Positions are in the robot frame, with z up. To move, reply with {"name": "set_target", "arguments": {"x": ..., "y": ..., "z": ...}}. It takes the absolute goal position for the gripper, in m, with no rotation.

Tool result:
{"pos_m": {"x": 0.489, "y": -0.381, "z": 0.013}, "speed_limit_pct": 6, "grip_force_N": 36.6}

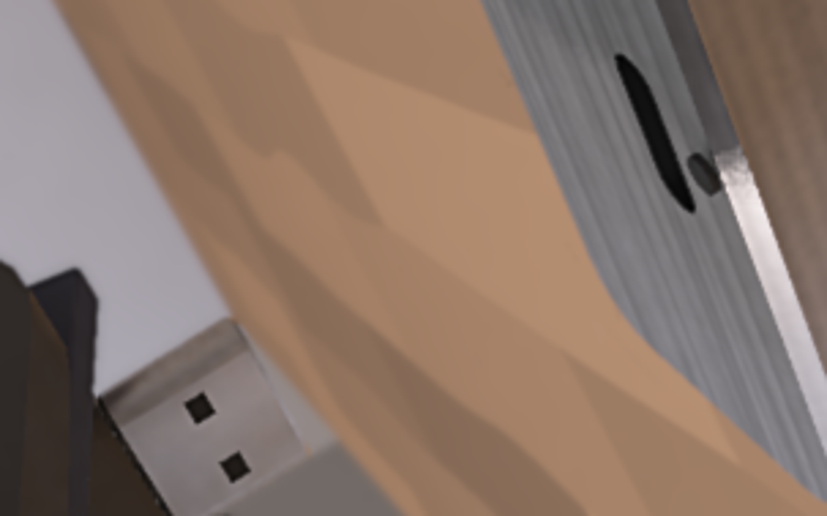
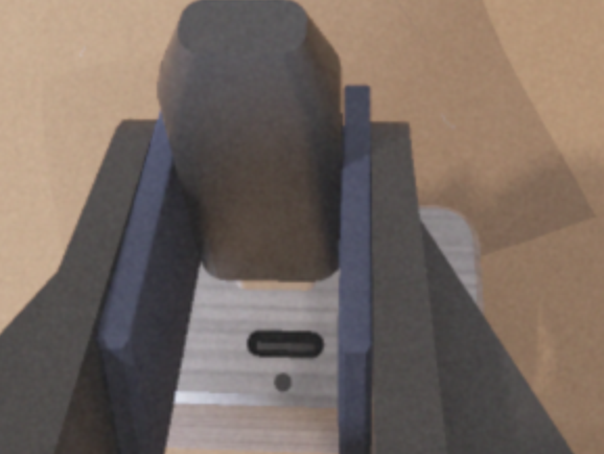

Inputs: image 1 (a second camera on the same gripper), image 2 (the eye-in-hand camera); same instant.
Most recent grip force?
36.6 N
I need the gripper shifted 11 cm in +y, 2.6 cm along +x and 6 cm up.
{"name": "set_target", "arguments": {"x": 0.515, "y": -0.271, "z": 0.073}}
